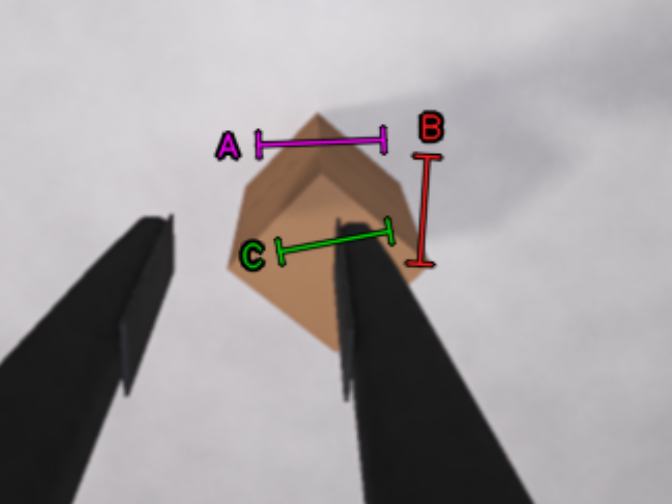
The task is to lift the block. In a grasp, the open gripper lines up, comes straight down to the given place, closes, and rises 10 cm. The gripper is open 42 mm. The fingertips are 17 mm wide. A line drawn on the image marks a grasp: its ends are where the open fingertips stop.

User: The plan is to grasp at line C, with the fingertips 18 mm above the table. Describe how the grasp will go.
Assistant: A finger hits the block on the way in.
